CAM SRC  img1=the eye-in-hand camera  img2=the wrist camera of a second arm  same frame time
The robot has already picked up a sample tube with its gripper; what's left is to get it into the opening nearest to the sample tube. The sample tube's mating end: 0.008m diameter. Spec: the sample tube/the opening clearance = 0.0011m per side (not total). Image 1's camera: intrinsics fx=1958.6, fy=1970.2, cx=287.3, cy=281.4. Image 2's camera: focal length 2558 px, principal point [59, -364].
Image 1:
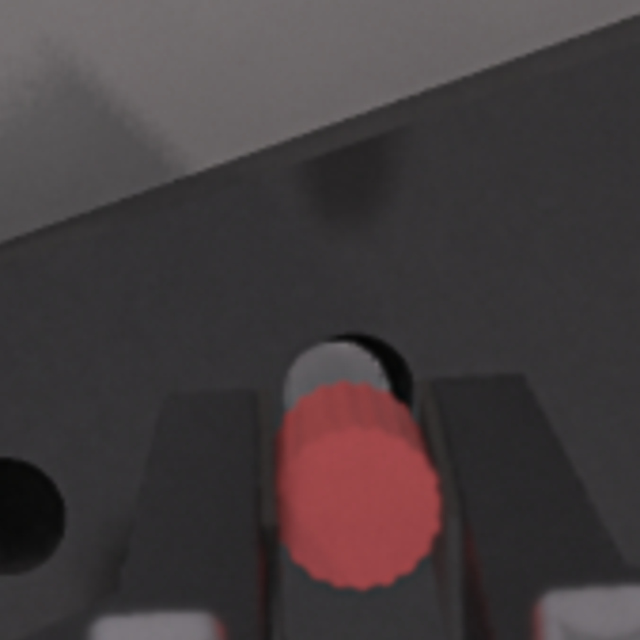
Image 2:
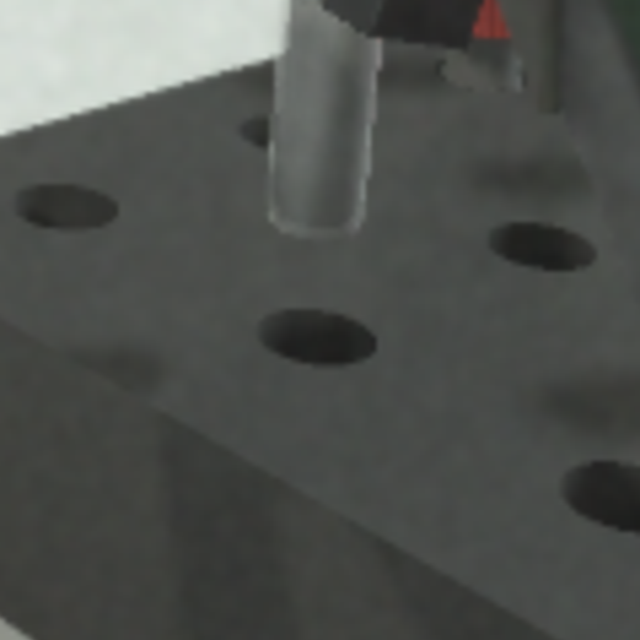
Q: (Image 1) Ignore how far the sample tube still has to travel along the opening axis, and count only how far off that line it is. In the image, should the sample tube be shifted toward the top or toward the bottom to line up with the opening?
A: Toward the bottom

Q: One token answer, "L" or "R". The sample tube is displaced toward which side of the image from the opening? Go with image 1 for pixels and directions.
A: L
